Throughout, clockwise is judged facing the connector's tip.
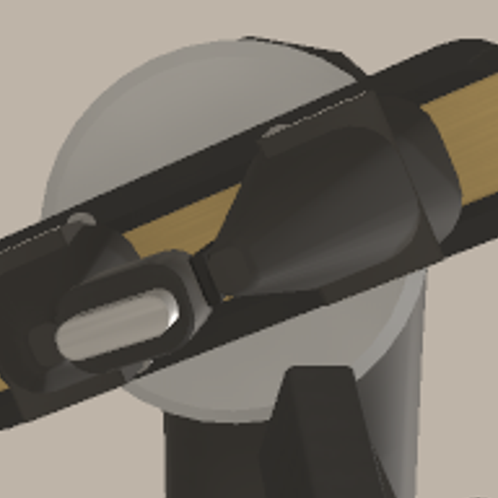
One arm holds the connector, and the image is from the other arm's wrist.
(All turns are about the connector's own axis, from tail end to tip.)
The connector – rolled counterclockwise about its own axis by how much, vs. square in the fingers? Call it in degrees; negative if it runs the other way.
-5
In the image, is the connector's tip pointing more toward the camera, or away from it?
Toward
